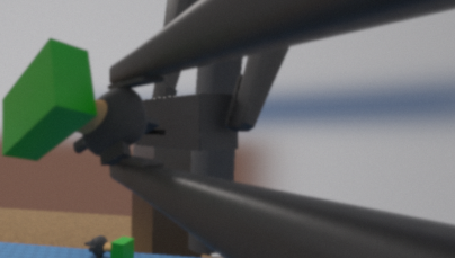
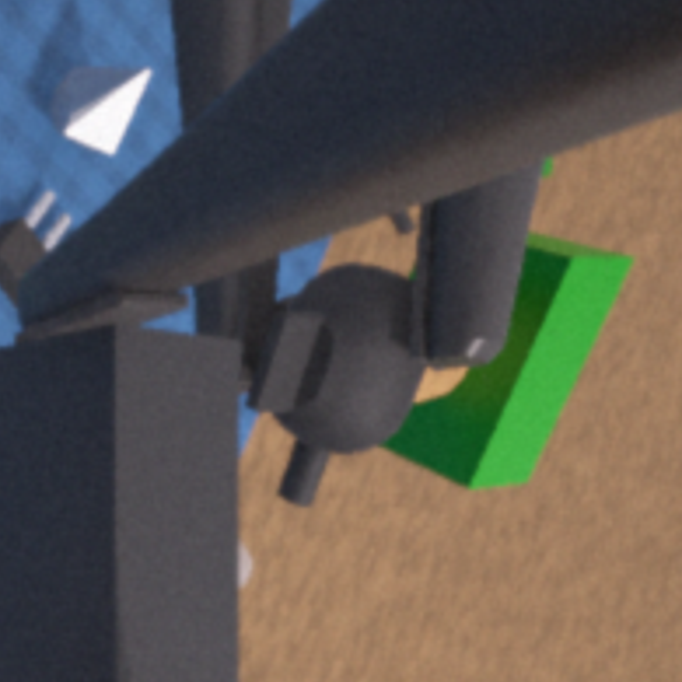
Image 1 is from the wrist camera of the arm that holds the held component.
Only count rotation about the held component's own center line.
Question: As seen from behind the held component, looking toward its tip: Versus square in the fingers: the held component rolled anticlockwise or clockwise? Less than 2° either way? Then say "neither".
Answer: Anticlockwise

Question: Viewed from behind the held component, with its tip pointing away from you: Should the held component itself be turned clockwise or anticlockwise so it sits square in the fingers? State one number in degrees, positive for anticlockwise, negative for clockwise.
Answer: -26.5

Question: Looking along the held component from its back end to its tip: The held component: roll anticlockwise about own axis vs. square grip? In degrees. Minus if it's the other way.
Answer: 26.5
